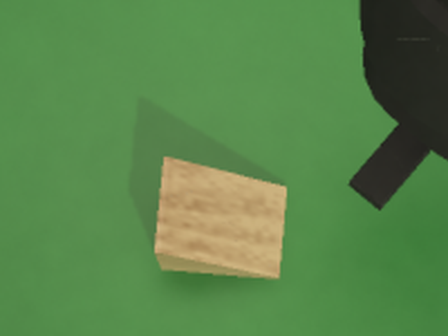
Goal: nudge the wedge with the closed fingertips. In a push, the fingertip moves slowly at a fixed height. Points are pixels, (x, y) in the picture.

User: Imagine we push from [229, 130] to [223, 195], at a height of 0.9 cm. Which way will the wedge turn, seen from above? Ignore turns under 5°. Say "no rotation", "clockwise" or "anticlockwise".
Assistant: clockwise

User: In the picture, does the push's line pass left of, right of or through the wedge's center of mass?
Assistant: Right of it

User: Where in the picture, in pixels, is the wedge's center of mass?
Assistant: [207, 221]
